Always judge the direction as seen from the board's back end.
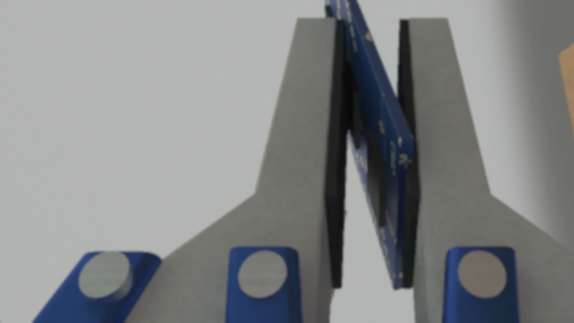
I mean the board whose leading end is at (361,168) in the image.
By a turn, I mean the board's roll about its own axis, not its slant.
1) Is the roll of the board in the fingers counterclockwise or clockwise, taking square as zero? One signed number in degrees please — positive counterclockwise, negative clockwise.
15
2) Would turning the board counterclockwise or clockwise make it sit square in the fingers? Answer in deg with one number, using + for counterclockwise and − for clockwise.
-15
